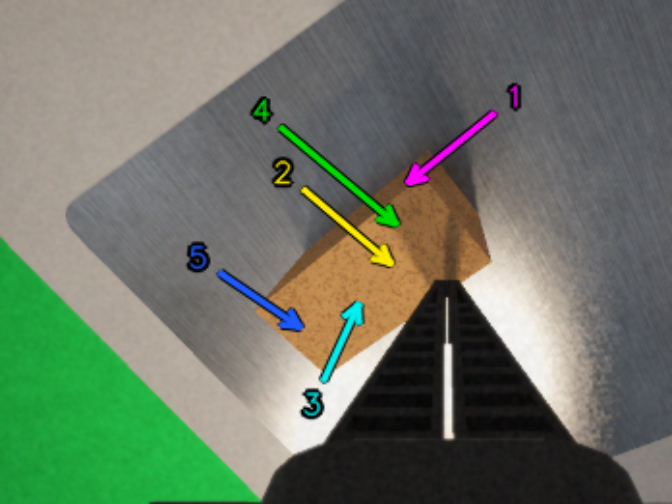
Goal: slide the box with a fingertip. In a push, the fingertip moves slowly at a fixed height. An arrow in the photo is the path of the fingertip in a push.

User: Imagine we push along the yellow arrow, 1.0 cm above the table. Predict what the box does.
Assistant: It slides, and turns counterclockwise by about 30° (seen from above).
